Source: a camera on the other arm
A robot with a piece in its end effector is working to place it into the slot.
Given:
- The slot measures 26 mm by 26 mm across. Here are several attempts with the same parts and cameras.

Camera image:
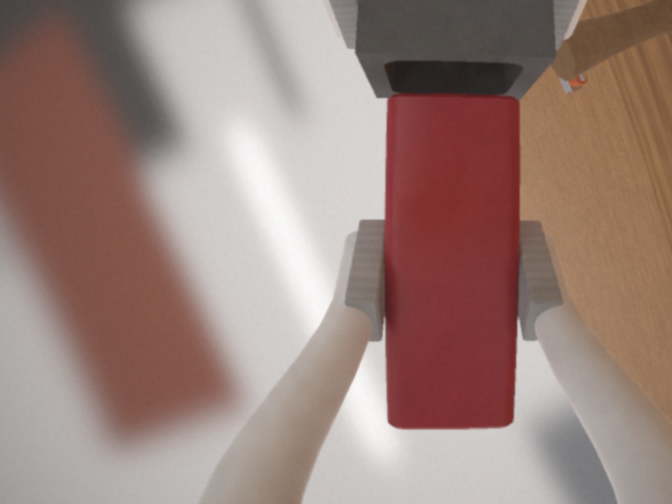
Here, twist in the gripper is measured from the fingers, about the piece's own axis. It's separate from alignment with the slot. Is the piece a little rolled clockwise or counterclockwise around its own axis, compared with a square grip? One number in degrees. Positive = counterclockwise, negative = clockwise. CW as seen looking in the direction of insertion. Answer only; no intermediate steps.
0
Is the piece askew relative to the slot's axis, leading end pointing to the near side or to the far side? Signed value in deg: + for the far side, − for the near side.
0
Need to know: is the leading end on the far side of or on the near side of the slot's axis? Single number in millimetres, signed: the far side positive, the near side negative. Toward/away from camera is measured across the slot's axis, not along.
0.0

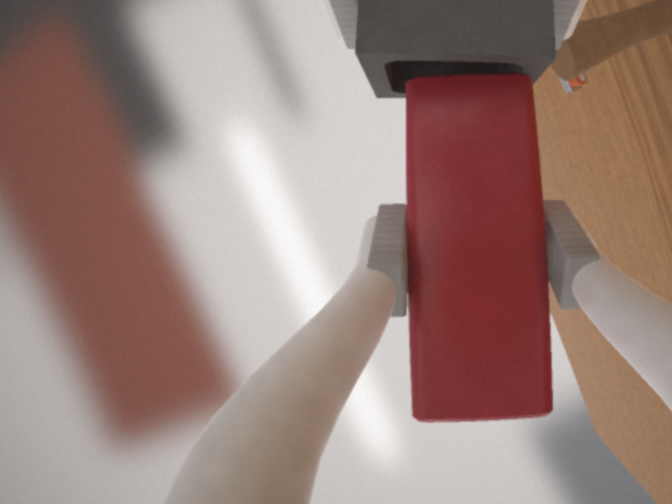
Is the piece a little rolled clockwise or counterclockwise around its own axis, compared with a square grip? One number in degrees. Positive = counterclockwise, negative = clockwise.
4
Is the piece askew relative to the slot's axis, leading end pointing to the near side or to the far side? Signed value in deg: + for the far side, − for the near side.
12
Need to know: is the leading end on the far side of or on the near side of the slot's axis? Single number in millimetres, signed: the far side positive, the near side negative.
3.5

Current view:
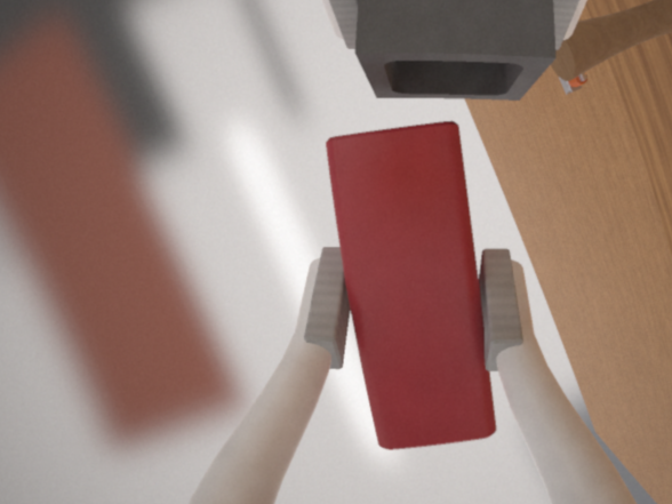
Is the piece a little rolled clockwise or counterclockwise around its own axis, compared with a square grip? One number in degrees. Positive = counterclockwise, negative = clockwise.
0
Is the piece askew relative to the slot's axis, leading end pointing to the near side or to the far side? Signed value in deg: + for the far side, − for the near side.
-4
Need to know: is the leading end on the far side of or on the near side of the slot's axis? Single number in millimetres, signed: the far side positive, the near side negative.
-0.3

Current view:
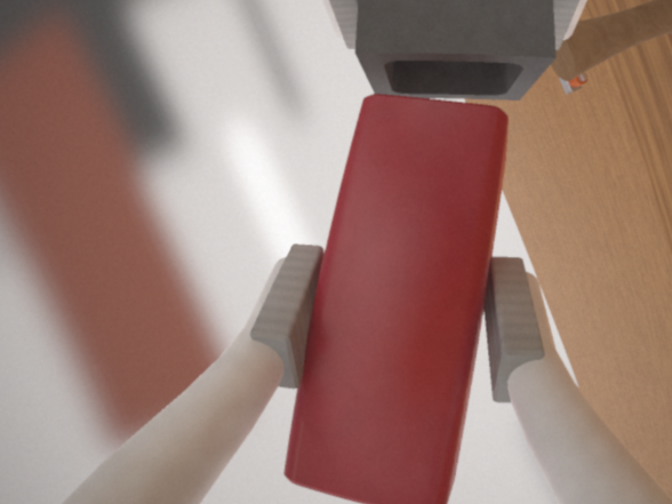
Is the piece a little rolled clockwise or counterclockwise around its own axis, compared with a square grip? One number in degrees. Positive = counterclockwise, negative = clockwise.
8
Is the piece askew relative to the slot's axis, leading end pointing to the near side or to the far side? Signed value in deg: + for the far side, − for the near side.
16
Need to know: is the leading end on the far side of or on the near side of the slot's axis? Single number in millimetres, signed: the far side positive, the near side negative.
-9.2

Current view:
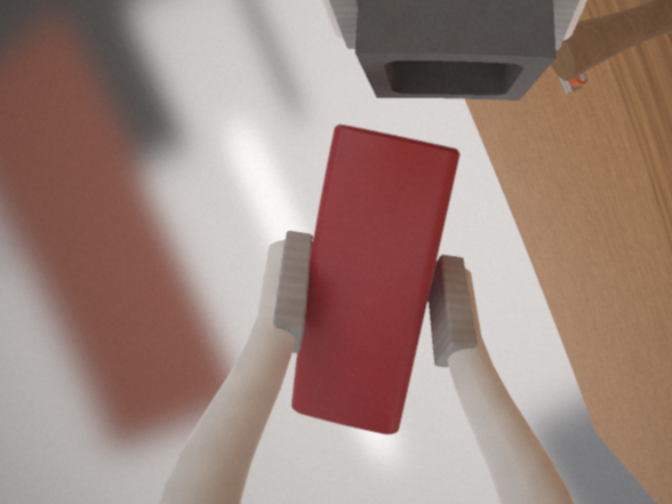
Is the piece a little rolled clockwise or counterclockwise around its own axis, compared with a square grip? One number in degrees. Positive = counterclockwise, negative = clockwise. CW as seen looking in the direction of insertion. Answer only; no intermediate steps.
17
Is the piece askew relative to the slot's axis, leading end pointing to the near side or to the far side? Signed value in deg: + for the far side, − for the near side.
-8
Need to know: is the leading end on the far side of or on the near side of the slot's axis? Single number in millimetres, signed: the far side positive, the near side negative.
3.2

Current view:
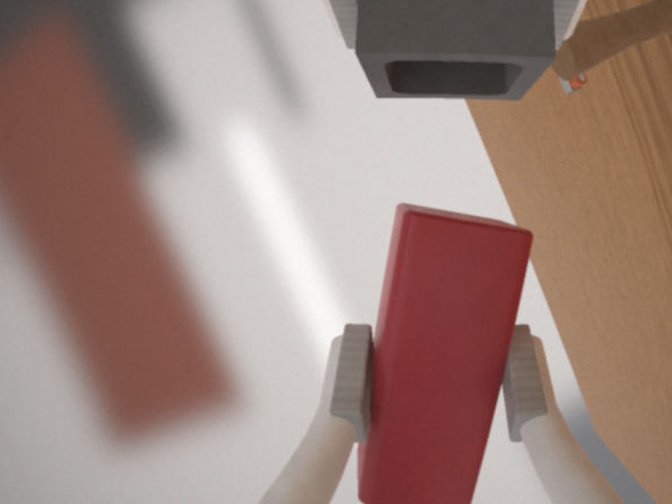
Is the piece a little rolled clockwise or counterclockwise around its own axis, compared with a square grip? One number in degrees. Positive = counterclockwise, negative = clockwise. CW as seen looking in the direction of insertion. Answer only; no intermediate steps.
-8
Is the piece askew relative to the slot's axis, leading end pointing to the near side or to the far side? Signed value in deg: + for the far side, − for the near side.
-2
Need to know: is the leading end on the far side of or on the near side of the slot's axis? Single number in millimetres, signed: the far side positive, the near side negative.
0.1

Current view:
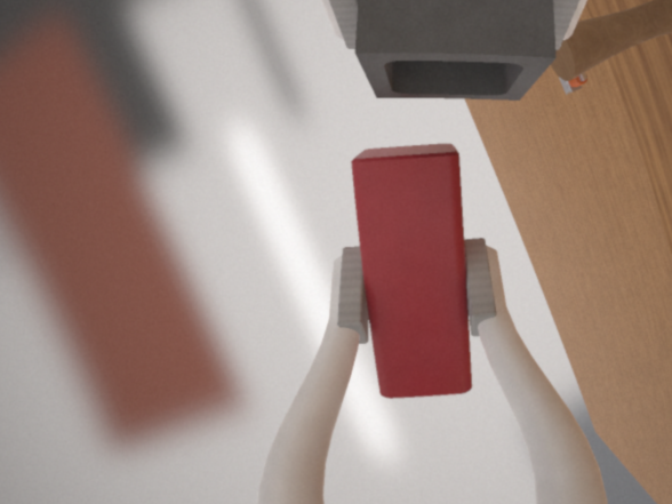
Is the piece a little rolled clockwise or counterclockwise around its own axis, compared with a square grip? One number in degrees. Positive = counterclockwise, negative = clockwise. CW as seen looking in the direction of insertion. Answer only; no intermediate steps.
0
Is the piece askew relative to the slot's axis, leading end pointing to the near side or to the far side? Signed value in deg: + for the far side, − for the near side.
-12
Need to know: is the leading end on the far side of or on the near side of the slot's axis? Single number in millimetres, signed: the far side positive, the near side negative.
20.3

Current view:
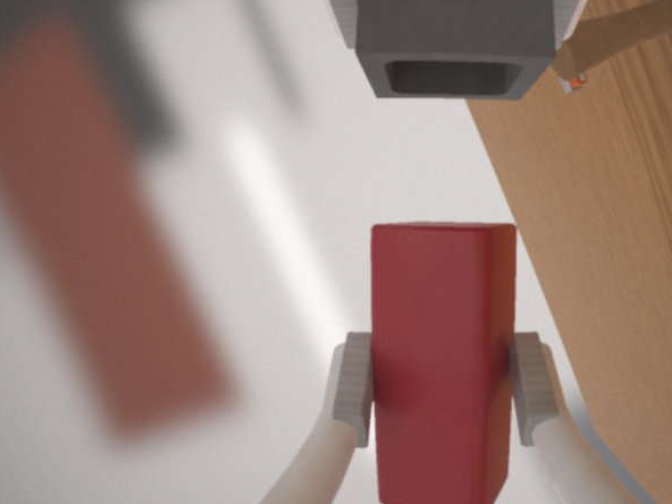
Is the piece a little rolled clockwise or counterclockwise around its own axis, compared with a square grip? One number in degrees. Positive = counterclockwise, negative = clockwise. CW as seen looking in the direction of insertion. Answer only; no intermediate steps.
23
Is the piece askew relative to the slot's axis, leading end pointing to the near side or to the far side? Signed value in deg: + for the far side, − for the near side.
0
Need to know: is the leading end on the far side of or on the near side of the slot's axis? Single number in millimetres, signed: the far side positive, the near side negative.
2.1
